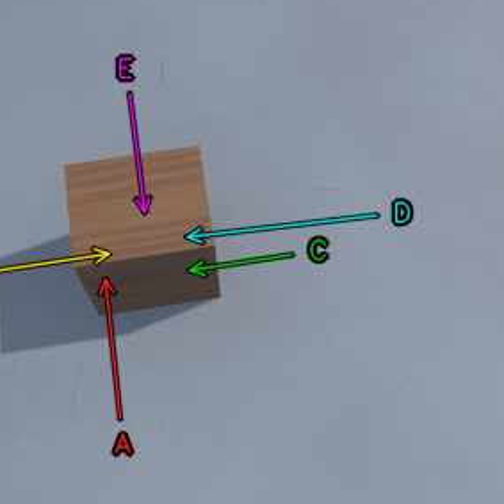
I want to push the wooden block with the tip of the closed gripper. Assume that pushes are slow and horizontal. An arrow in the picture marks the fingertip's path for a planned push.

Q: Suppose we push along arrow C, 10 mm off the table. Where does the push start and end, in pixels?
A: From [292, 254] to [190, 270]

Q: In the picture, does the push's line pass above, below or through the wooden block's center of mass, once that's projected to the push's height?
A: Below it

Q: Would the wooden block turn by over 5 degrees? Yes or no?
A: Yes
